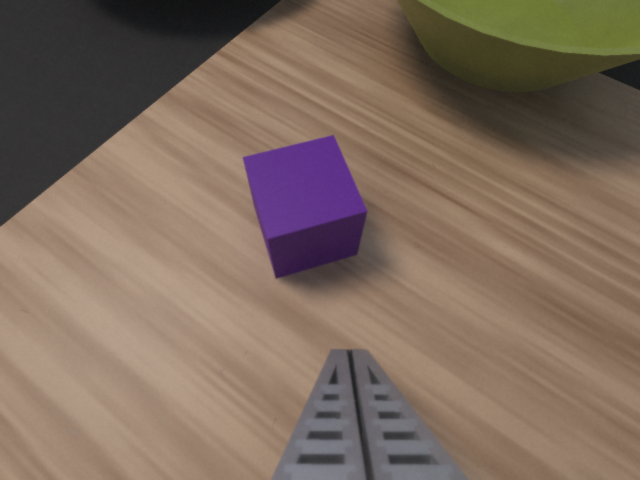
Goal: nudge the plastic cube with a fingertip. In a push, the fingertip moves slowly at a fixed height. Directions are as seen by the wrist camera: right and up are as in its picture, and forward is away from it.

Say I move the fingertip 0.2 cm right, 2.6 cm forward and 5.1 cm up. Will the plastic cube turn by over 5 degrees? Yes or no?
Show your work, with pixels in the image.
The push goes from (348, 369) to (347, 198).
In the image, it goes mostly up.
The center of mass is at (303, 209). Projected to the push's height, it's at (303, 198).
The push's line passes right of the center of mass.
Pushing up, right of the center of mass, turns it counterclockwise.
Answer: Yes
